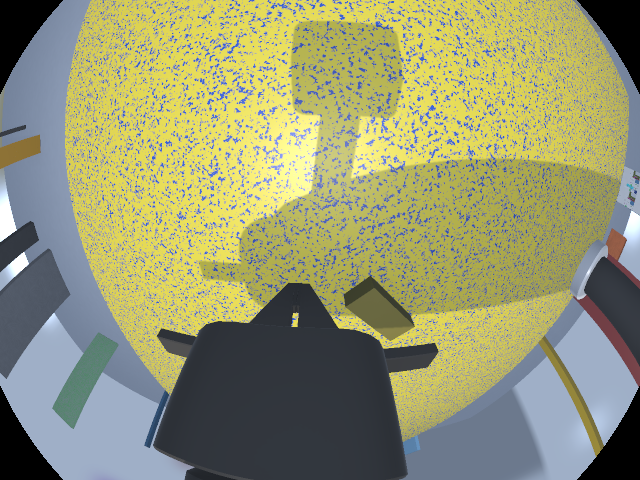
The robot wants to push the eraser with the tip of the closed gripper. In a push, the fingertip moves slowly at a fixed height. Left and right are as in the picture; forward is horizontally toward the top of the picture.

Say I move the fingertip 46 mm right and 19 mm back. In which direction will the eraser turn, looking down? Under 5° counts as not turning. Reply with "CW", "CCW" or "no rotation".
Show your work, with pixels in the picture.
The push goes from [299, 286] to [371, 307].
In the picture, it goes mostly right.
The center of mass is at [381, 312].
The push's line passes through the center of mass.
Pushing right, through the center of mass, slides it with almost no turn.
Answer: no rotation

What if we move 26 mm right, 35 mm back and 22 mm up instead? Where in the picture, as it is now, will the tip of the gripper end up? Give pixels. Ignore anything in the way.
[342, 350]

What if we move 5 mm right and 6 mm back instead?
[307, 293]
